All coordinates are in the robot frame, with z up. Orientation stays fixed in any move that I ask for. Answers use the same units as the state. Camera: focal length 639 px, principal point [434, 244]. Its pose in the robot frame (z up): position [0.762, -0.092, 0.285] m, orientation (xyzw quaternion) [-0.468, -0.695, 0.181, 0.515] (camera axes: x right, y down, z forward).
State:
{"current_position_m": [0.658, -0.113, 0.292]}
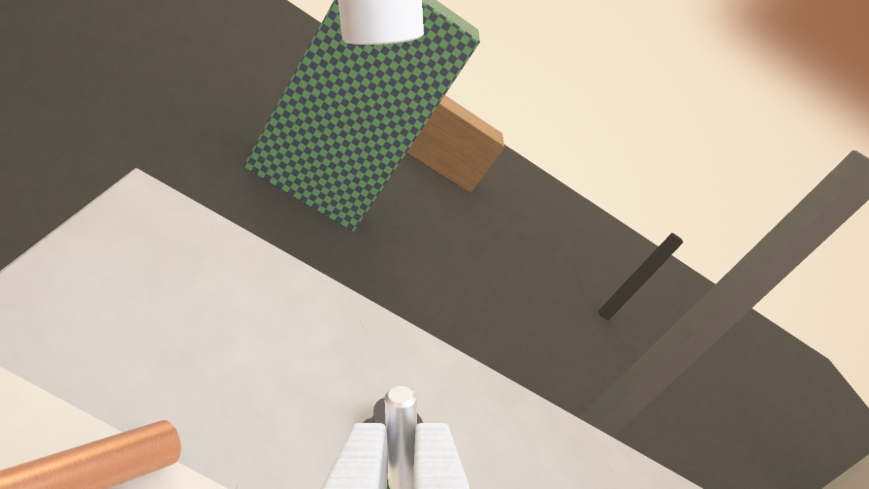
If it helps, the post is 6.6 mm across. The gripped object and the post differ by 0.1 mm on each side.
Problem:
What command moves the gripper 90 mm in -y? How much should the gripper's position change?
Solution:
[0.000, -0.090, 0.000]
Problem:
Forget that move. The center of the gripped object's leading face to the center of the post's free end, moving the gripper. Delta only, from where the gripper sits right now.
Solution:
[0.001, 0.039, -0.058]
